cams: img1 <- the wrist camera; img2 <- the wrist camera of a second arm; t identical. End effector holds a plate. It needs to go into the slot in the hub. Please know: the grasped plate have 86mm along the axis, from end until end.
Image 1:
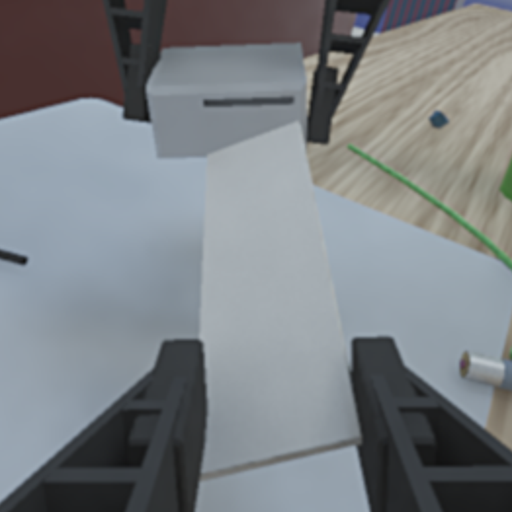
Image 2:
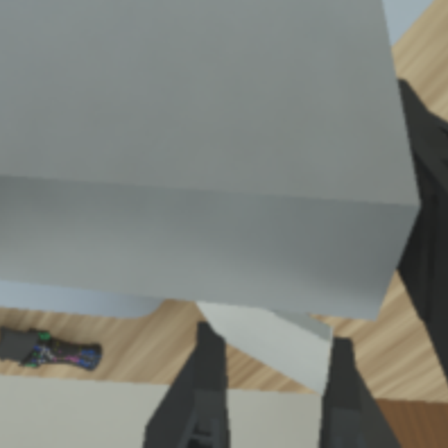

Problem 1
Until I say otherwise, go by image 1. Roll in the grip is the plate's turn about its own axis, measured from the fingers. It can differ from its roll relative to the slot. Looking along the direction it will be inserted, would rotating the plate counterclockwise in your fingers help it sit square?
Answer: No
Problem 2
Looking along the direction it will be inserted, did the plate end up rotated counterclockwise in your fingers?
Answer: Yes
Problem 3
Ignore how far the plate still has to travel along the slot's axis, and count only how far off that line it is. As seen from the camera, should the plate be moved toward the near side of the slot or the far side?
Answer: near
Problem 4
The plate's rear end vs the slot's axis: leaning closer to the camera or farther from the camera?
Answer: farther
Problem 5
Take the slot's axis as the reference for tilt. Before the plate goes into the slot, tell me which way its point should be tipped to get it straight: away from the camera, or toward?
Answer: Away
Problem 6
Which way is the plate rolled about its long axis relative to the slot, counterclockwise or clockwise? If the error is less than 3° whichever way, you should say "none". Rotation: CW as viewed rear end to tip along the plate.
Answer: counterclockwise
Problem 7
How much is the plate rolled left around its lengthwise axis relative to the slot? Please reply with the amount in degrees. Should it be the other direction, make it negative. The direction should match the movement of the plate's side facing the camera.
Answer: 20
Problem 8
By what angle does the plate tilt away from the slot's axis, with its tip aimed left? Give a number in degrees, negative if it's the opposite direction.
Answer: 3
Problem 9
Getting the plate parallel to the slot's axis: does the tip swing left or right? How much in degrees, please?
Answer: right, 3°
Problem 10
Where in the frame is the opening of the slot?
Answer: (248, 102)
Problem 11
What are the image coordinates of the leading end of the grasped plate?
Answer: (253, 141)
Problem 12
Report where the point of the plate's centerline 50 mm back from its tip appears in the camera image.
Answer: (263, 280)
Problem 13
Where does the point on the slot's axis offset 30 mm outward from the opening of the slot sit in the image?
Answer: (246, 151)
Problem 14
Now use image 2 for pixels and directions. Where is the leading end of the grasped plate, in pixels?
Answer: (245, 291)
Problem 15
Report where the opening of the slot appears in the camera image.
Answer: (229, 265)
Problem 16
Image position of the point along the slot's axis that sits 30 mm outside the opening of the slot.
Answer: (236, 327)
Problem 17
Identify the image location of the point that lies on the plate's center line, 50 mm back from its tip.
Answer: (263, 340)
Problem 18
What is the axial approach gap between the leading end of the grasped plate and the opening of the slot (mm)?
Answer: 19.8 mm
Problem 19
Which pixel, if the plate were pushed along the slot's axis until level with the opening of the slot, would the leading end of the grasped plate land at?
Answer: (241, 245)
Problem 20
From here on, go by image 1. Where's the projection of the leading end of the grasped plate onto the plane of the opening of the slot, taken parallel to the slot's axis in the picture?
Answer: (254, 109)
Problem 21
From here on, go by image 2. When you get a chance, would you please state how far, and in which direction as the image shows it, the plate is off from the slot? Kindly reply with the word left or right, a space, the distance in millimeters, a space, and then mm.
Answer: right 1.9 mm
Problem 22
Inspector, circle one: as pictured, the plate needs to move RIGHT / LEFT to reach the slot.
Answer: Left
